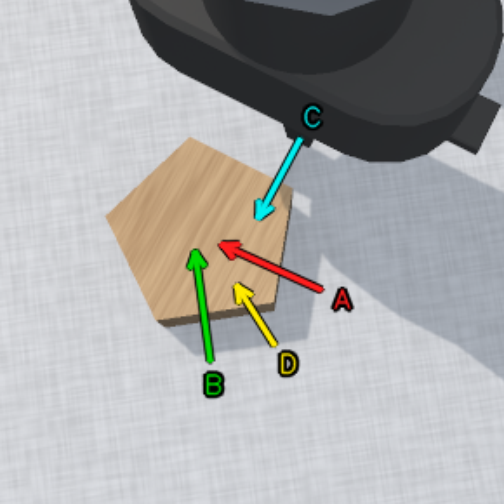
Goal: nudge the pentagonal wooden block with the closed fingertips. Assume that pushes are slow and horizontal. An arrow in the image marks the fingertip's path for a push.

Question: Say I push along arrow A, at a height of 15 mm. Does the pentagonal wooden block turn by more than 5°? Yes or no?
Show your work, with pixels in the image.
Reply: The push goes from (320, 289) to (222, 245).
In the image, it goes mostly left.
The center of mass is at (206, 238).
The push's line passes through the center of mass.
Pushing left, through the center of mass, slides it with almost no turn.
Answer: No
